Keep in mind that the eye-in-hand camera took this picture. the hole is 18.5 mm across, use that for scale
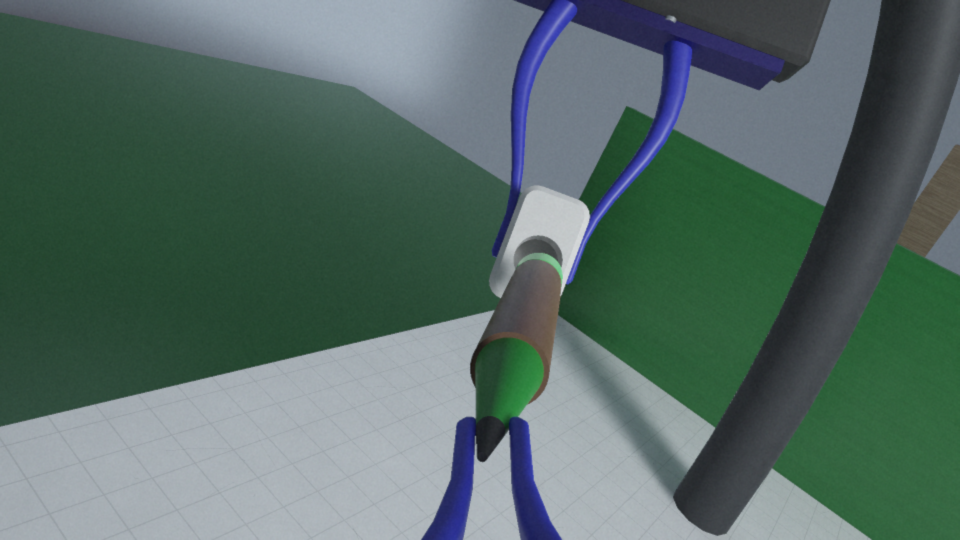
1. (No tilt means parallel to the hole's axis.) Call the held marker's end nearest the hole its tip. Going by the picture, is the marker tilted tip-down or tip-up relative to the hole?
tip-up

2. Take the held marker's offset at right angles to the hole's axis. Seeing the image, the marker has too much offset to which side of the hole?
The left

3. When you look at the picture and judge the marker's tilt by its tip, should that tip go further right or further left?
The tip should go further left.

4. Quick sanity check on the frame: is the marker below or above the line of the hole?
Below
